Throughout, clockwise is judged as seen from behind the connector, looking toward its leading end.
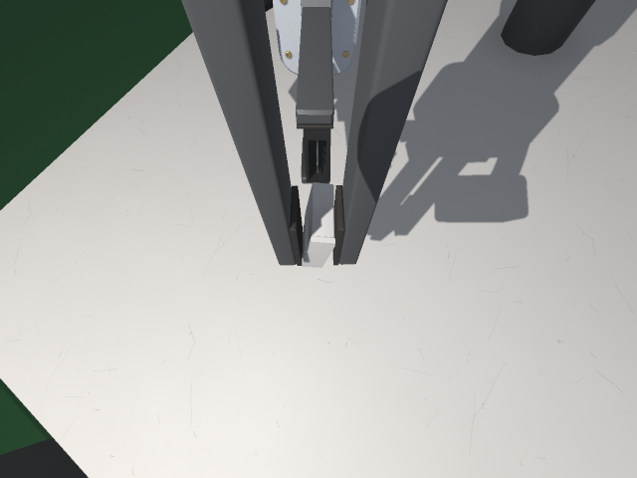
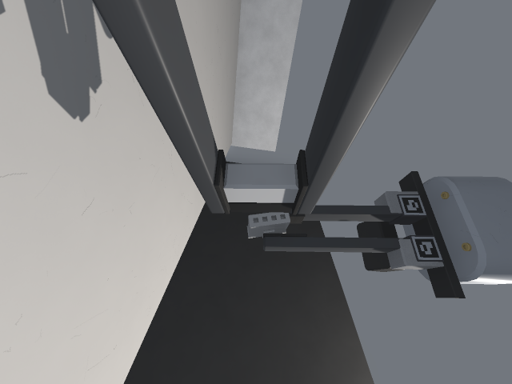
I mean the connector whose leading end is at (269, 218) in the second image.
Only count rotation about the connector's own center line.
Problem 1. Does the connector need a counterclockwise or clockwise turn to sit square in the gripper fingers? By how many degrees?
counterclockwise, 10 degrees
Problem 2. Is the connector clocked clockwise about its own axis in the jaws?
yes
